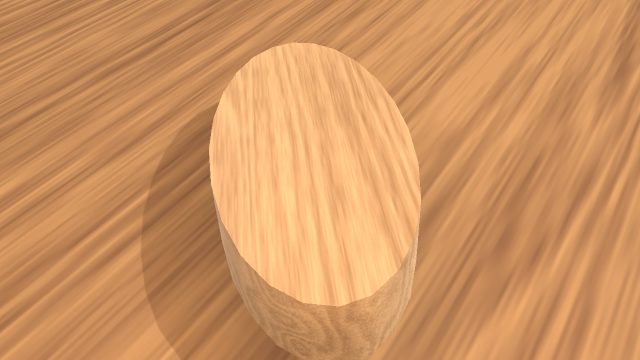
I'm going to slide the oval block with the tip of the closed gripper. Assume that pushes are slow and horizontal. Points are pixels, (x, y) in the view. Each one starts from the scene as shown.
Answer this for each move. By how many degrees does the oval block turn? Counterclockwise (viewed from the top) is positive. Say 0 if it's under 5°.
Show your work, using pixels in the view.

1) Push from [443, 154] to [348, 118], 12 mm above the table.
Center of mass: [311, 169]
Looking along the push, its line passes 42 mm right of the center of mass.
Pushing on the right turns it counterclockwise.
Answer: 20

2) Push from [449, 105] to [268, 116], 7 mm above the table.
Center of mass: [311, 169]
Looking along the push, its line passes 54 mm right of the center of mass.
Pushing on the right turns it counterclockwise.
Answer: 35

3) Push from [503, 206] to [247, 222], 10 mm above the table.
Center of mass: [311, 169]
Looking along the push, its line passes 24 mm left of the center of mass.
Pushing on the left turns it clockwise.
Answer: -44

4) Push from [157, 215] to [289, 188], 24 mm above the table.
Center of mass: [311, 169]
Looking along the push, its line passes 21 mm right of the center of mass.
Pushing on the right turns it counterclockwise.
Answer: 19

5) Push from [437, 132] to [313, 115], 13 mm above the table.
Center of mass: [311, 169]
Looking along the push, its line passes 41 mm right of the center of mass.
Pushing on the right turns it counterclockwise.
Answer: 27

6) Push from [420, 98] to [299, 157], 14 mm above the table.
Center of mass: [311, 169]
Looking along the push, its line passes 10 mm right of the center of mass.
Pushing on the right turns it counterclockwise.
Answer: 20
